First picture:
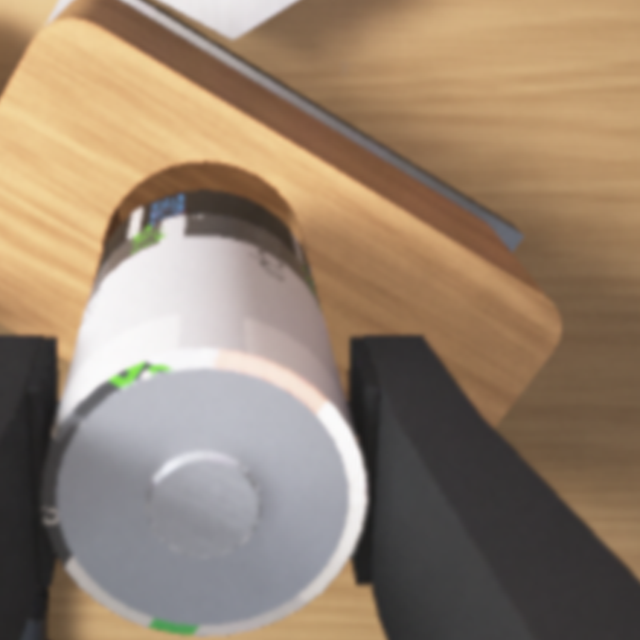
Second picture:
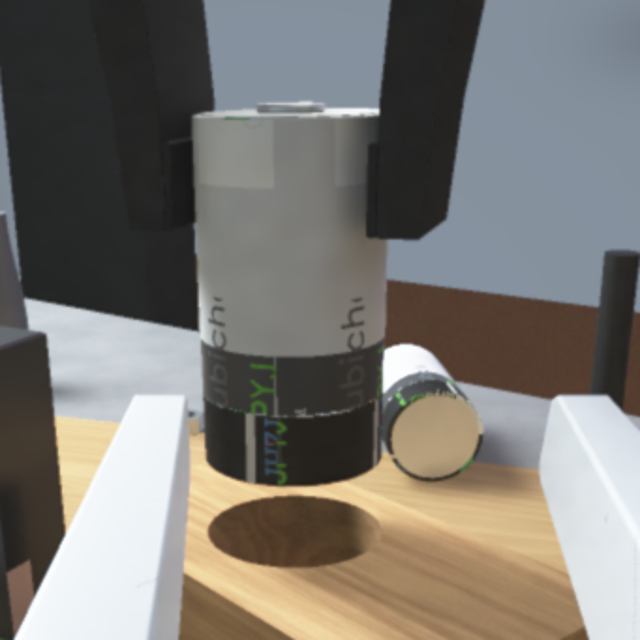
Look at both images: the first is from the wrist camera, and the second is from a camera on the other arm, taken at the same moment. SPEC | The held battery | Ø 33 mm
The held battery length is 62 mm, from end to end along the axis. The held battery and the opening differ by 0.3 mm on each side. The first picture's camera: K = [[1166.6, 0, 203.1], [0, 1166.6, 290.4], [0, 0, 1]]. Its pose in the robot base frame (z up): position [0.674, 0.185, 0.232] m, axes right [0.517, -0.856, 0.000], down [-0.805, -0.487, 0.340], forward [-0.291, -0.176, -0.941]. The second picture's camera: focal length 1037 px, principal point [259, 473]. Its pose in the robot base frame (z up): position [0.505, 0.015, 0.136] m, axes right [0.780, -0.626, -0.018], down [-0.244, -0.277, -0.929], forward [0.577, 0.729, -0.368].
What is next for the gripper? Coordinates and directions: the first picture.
It's lined up and straight, so push it straight in.
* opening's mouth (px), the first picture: [203, 261]
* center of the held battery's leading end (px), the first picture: [203, 295]
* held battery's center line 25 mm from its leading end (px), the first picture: [203, 361]
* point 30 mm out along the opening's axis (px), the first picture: [203, 330]
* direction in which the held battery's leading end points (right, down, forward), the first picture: [0.00, -0.34, 0.94]
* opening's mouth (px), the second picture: [294, 528]
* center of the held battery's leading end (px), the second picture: [293, 455]
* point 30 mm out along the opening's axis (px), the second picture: [293, 379]
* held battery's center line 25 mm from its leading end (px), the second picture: [292, 324]
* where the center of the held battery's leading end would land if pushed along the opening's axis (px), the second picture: [293, 529]
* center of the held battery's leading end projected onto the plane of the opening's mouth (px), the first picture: [203, 263]
